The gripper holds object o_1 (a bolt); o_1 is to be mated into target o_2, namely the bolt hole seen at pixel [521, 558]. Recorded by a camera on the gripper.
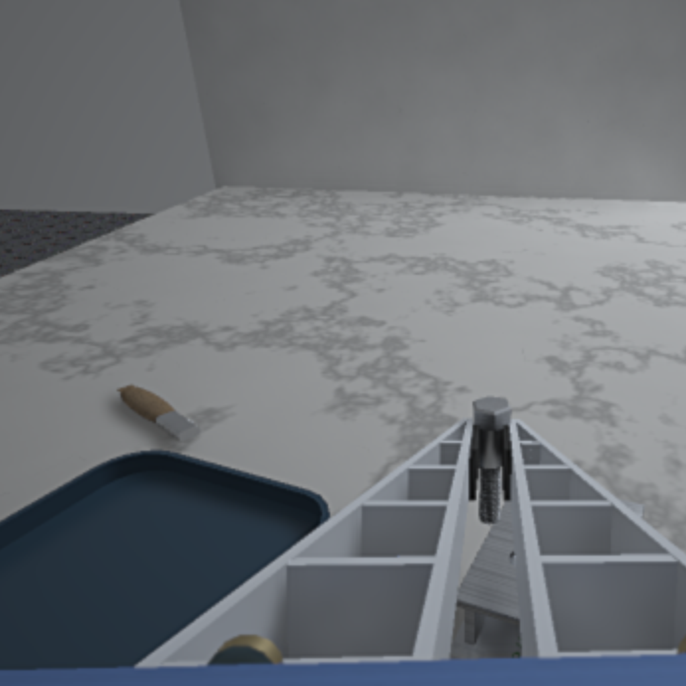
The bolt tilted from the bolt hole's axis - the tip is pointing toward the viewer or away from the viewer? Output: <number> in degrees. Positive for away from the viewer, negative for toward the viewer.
-6
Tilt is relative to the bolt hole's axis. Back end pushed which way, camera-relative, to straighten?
Toward the camera.
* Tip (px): (489, 518)
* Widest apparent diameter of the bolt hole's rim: 24 px
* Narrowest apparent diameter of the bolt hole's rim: 19 px
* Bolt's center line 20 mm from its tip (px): (490, 454)
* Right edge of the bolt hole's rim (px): (533, 558)
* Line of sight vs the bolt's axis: 53 degrees
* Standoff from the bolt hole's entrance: 15 mm
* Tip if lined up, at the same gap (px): (523, 518)
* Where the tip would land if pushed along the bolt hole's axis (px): (488, 557)
